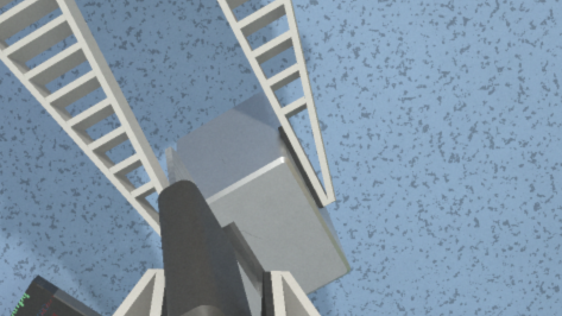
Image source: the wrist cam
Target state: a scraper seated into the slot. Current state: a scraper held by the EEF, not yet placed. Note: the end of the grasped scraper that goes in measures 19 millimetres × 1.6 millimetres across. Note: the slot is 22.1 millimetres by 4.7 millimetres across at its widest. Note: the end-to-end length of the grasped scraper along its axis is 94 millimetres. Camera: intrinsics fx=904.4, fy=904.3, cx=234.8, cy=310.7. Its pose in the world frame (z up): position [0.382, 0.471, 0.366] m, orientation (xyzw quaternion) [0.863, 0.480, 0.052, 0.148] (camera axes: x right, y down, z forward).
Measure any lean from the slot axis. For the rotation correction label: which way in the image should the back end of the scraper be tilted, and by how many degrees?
Left, 3°

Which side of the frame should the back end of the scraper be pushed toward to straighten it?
Left

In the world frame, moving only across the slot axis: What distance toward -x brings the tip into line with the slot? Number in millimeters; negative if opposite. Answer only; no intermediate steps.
-28

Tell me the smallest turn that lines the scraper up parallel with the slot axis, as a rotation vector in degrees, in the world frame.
[3, -1, -1]

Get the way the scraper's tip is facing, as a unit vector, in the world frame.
[-0.22, -0.05, -0.97]

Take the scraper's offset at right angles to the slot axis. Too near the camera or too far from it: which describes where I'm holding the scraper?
Too near the camera.

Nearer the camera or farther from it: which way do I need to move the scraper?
Farther from it.

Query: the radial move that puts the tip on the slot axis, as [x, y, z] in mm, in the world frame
[27.9, -0.3, -5.9]

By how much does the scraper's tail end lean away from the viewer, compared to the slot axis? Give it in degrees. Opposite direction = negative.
0

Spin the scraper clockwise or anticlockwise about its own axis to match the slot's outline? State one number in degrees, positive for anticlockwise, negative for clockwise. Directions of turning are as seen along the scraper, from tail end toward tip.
2

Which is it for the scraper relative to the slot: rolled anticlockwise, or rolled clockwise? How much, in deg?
Clockwise, 2 degrees
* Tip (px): [186, 171]
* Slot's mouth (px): [247, 260]
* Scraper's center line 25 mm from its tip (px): [193, 207]
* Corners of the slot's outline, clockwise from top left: [217, 230], [233, 221], [276, 288], [260, 297]
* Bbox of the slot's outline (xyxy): [217, 221, 276, 297]
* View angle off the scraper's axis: 19 degrees
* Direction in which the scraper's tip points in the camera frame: [-0.11, -0.45, 0.88]
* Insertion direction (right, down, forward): [-0.06, -0.47, 0.88]
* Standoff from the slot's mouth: 1 mm
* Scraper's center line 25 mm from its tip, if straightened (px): [187, 209]
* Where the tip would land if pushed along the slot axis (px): [186, 170]
